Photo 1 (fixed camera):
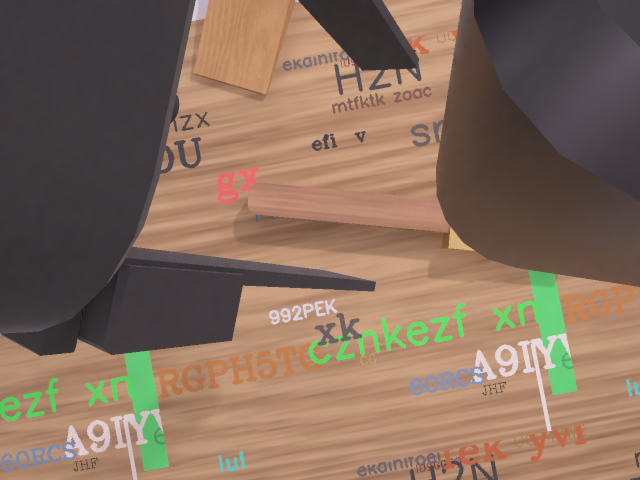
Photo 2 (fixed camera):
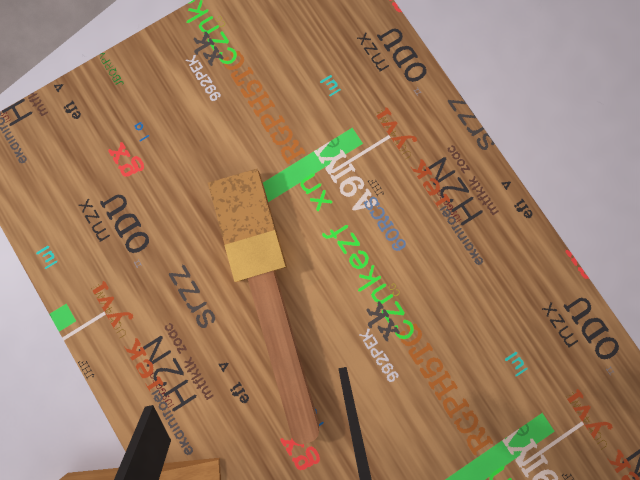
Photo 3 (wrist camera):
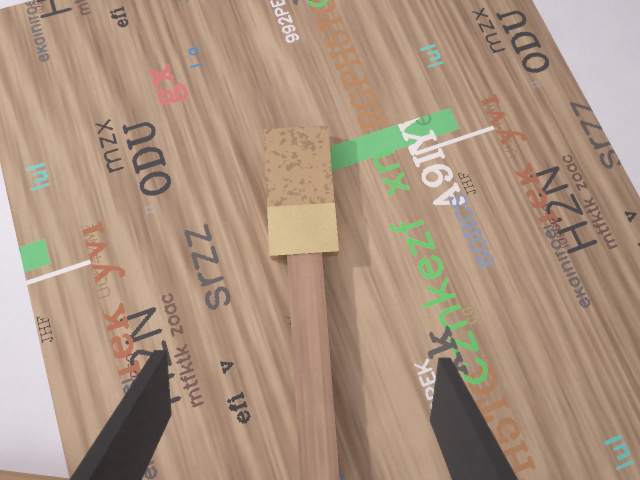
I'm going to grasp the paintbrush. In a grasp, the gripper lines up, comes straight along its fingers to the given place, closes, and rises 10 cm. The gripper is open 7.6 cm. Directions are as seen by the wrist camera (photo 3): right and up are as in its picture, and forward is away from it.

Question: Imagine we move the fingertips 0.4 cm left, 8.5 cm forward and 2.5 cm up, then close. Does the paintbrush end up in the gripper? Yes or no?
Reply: No

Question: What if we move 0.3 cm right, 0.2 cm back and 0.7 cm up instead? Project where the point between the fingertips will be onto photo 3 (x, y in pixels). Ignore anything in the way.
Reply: [311, 360]

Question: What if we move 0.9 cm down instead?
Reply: [302, 417]

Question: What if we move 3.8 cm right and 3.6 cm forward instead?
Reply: [409, 352]

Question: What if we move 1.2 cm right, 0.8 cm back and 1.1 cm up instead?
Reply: [344, 353]

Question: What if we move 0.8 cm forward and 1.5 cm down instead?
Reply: [303, 426]

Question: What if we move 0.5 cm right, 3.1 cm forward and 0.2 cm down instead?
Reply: [320, 359]

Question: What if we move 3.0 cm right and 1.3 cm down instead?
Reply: [406, 430]
